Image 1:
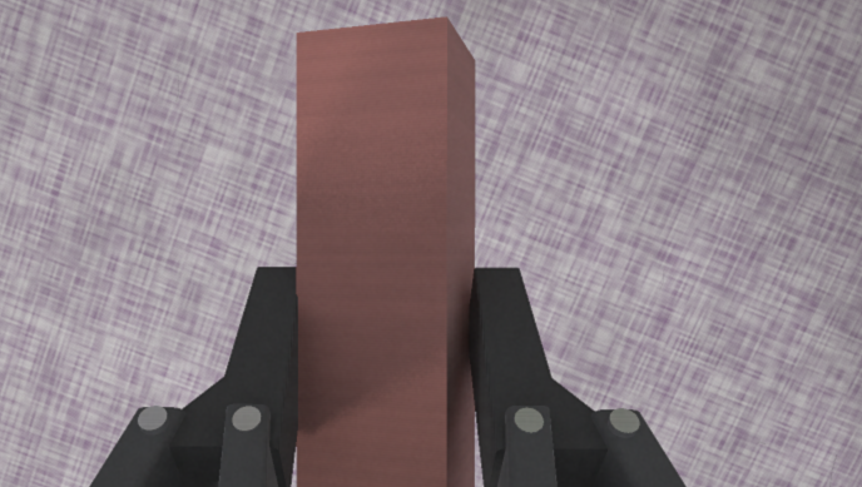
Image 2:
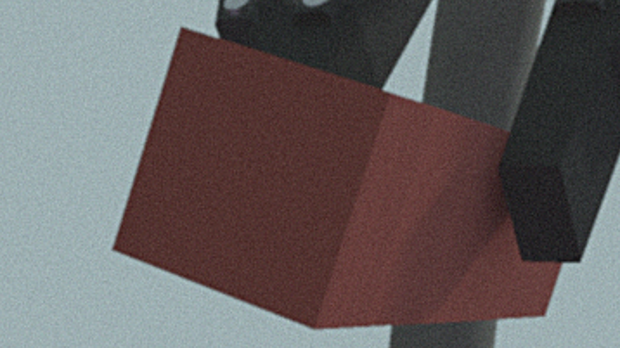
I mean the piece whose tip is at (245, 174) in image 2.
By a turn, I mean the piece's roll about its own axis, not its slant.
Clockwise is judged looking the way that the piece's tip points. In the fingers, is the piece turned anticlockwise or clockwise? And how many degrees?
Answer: 17° anticlockwise
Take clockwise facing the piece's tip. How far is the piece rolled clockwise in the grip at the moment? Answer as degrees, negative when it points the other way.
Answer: 17
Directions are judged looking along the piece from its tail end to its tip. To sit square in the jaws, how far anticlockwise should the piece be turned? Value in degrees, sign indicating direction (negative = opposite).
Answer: -17
